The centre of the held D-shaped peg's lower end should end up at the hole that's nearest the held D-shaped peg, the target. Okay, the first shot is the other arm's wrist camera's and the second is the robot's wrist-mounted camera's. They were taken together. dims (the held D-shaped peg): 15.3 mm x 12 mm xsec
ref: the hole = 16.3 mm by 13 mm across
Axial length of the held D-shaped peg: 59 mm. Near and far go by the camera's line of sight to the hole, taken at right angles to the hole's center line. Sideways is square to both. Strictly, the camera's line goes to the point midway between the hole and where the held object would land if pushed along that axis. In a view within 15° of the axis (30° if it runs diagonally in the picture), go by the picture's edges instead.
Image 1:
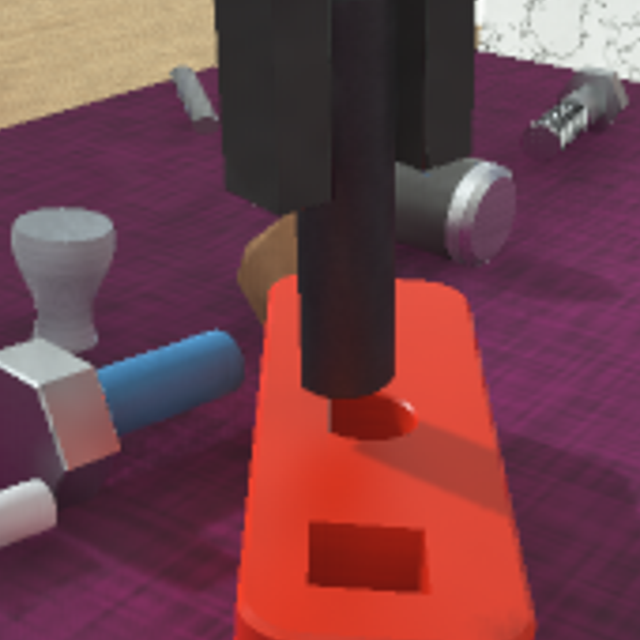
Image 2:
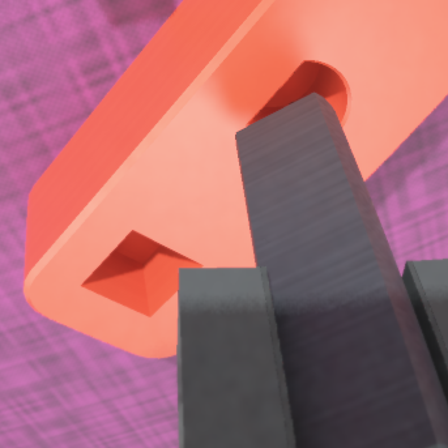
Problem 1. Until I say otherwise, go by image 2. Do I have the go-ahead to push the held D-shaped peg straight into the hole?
Not yet. Tilt the held D-shaped peg's rear end 5 deg right and 4 deg to the far side, pivoting on its tip. Turn it 21 deg counterclockwise, as seen from its rear end. Shift the held D-shaped peg 0.003 m right and 0.002 m to the far side. Then push it straight in.
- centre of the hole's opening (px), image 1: (363,414)
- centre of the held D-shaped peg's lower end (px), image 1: (344,376)
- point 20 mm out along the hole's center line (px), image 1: (375,293)
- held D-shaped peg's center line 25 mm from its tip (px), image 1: (341,222)
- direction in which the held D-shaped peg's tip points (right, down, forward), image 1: [0.04, 0.85, 0.53]
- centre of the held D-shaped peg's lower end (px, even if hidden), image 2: (287,132)
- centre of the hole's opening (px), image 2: (299,110)
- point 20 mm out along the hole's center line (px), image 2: (340,186)
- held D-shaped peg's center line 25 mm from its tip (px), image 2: (318,244)
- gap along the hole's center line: 0.007 m
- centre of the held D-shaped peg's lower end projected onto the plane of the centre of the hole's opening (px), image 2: (275,107)
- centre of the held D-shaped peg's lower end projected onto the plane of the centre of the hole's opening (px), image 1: (340,417)
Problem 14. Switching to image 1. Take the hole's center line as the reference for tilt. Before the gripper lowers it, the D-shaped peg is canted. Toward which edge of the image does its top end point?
Left
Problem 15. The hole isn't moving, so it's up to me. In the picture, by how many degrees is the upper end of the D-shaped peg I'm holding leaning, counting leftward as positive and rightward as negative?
5°
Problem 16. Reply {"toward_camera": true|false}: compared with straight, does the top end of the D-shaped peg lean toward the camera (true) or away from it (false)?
{"toward_camera": true}
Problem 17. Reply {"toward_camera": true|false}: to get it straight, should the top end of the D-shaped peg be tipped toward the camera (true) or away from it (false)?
{"toward_camera": false}
